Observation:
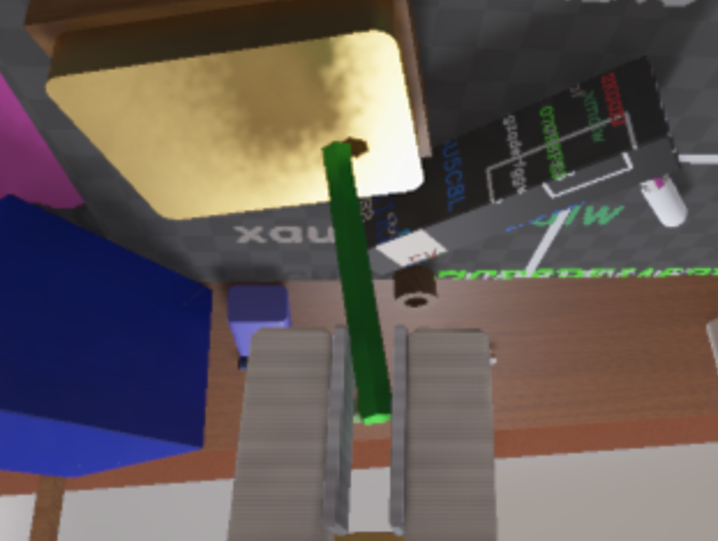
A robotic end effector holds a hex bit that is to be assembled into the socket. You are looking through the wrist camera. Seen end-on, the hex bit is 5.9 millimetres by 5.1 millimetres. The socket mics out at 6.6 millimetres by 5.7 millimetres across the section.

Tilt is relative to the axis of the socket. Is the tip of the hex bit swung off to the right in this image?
No.
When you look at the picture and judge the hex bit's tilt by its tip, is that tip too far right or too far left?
The tip is too far left.
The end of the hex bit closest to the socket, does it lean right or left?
It leans left.
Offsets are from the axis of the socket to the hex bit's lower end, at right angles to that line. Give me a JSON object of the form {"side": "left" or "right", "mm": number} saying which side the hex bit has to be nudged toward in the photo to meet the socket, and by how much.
{"side": "right", "mm": 3}
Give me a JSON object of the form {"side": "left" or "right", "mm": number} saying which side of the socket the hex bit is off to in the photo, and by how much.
{"side": "left", "mm": 3}
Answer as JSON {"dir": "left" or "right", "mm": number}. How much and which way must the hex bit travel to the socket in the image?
{"dir": "right", "mm": 3}
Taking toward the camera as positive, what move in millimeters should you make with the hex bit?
-11 mm
